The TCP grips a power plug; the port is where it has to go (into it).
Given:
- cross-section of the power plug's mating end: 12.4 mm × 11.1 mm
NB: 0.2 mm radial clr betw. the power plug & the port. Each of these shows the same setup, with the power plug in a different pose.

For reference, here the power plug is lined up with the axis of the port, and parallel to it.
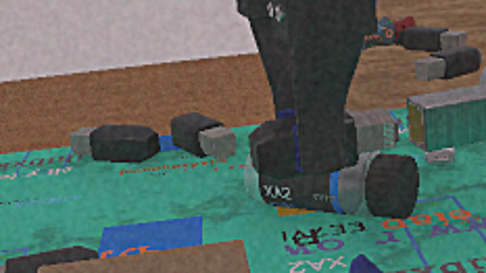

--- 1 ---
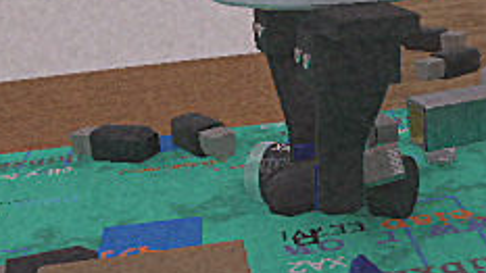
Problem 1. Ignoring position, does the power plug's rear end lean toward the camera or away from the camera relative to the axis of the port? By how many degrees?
Away, 16.6 deg

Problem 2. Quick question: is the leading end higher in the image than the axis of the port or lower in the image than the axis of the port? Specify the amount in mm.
Lower, 11 mm

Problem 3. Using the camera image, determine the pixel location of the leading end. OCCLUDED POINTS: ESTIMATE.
(400, 159)

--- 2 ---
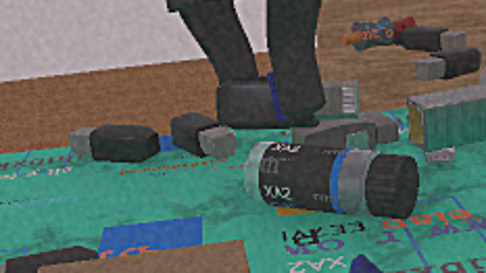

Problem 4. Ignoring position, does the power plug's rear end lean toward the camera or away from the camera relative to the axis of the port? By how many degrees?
Away, 25.8 deg

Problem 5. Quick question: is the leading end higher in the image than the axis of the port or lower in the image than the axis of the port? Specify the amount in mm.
Higher, 11 mm

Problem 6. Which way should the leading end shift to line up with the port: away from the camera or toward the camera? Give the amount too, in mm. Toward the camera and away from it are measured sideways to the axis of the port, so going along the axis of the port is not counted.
Away, 3 mm

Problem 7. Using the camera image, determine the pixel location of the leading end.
(357, 99)

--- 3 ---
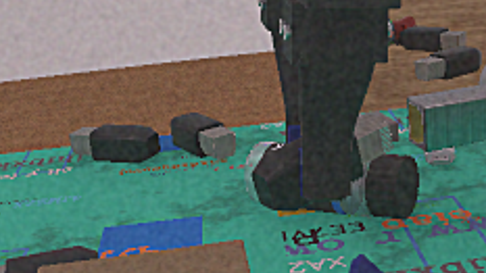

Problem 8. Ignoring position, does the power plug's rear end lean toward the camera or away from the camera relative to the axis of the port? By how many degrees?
Toward, 11.3 deg

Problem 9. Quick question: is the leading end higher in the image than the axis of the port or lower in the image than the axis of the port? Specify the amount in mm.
Lower, 1 mm

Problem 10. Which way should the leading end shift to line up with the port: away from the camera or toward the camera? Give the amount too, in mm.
Away, 2 mm

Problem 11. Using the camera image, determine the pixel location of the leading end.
(381, 133)

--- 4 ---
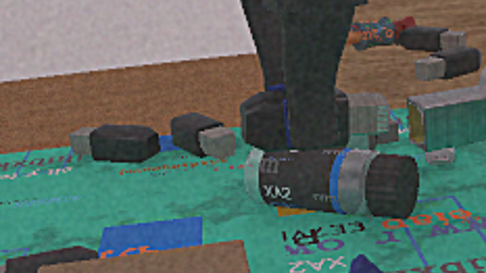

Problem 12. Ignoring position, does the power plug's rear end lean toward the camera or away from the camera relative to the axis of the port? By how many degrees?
Away, 1.5 deg

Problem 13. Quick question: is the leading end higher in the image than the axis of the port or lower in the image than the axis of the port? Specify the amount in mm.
Higher, 5 mm

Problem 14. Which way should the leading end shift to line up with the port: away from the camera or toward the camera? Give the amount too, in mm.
Away, 5 mm

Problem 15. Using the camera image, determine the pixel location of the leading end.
(384, 114)

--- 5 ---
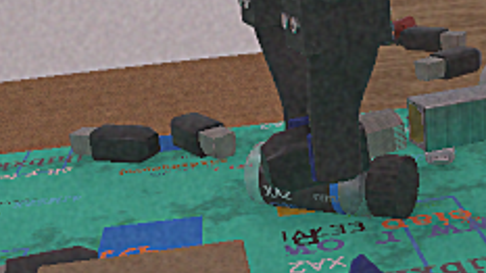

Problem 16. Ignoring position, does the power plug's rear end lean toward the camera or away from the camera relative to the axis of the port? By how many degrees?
Away, 2.4 deg

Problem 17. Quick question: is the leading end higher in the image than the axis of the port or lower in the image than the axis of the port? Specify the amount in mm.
Lower, 1 mm

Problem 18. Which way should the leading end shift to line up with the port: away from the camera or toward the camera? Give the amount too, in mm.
Away, 2 mm

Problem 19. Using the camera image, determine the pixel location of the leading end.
(399, 130)
